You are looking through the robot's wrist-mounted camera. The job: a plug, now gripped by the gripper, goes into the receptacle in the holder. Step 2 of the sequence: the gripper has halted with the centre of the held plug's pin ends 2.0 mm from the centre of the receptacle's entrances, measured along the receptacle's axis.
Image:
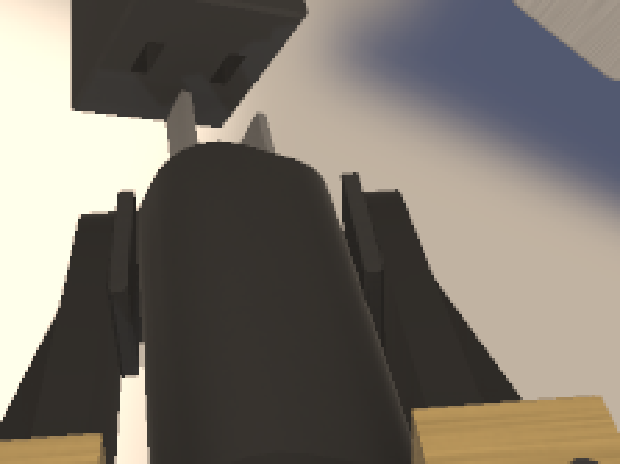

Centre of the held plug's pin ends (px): (215, 116)
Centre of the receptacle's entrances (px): (188, 63)

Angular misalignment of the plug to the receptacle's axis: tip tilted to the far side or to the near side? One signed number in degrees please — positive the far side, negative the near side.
20
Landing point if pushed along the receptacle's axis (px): (213, 105)

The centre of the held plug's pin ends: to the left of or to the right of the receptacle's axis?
Right

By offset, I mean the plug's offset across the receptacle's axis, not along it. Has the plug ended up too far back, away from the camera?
Yes

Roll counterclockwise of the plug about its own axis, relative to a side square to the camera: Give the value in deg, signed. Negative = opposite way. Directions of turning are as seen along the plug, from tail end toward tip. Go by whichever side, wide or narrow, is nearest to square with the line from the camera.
-33

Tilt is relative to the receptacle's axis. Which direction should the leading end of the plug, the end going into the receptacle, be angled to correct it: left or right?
right

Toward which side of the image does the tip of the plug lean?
Left

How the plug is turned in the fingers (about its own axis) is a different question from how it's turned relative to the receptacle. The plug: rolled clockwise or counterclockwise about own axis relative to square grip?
Clockwise
